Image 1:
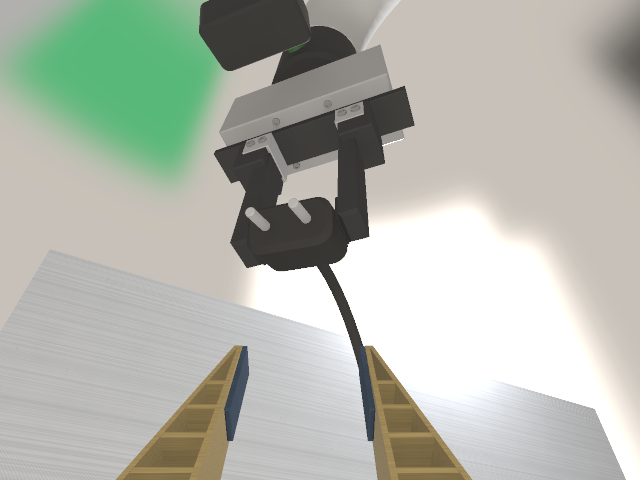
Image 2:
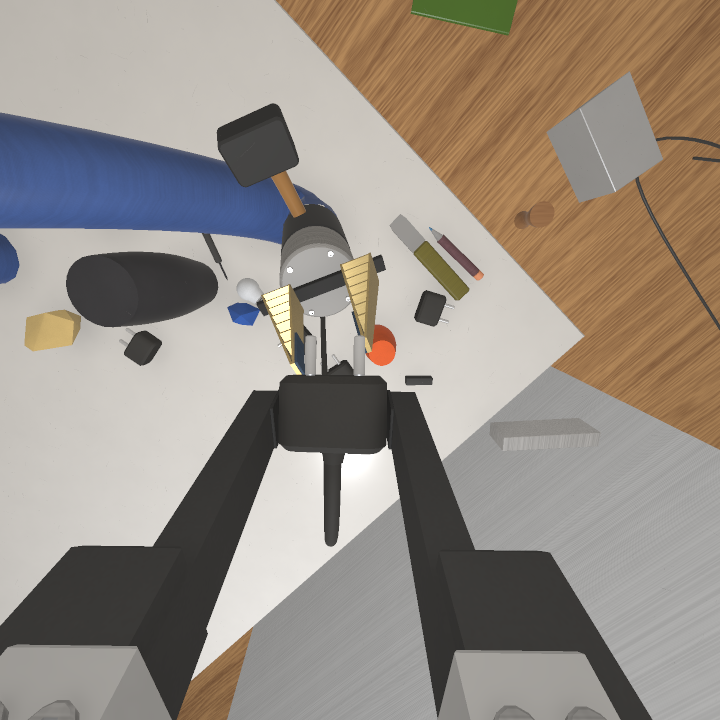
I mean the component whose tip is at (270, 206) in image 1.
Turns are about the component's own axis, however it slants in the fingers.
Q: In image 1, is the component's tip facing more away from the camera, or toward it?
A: Toward
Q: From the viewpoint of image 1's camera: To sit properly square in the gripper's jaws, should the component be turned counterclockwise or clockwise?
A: Counterclockwise
